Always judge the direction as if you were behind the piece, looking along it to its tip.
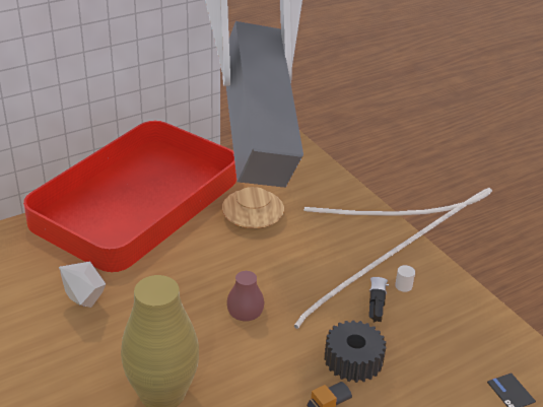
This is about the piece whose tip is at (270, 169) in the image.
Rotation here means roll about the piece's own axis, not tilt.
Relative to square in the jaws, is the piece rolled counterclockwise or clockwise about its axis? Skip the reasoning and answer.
counterclockwise
